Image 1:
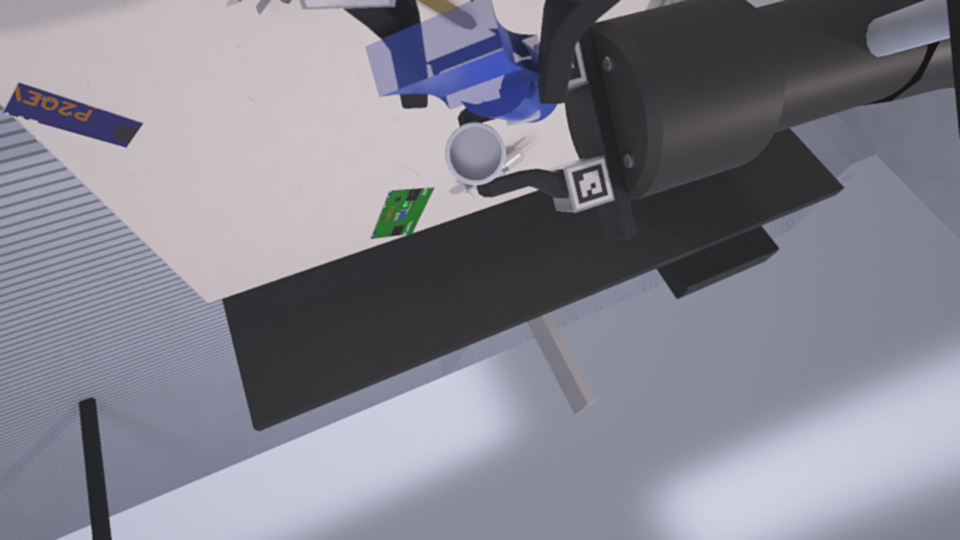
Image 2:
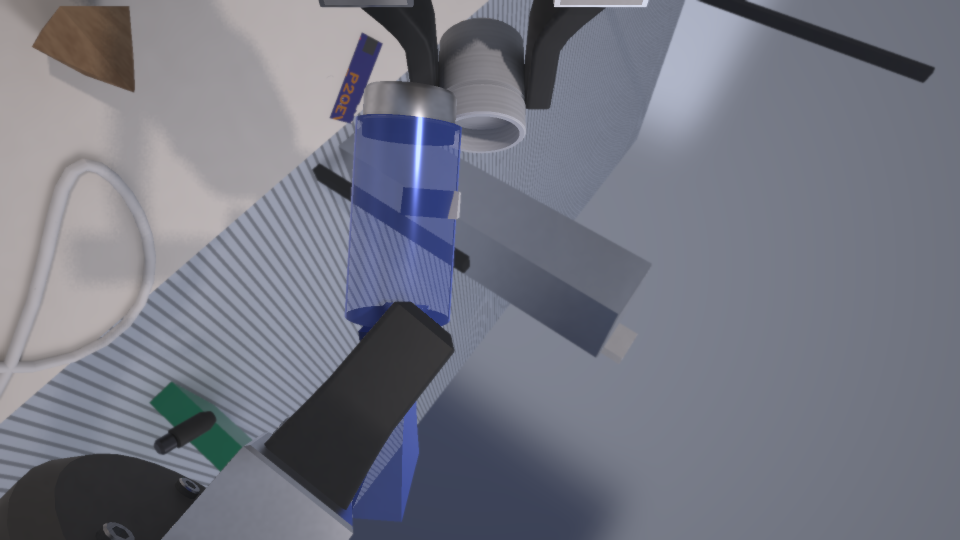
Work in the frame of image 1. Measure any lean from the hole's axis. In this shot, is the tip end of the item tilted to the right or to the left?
It's tilted to the right.
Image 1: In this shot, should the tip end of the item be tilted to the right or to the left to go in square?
It should be tilted to the left.
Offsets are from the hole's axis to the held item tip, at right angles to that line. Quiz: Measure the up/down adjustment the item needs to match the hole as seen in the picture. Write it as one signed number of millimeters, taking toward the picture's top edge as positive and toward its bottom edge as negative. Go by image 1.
-19.6 mm
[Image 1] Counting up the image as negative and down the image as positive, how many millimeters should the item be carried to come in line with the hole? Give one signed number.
+19.6 mm
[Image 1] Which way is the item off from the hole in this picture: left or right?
right
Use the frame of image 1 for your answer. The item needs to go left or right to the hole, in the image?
Left
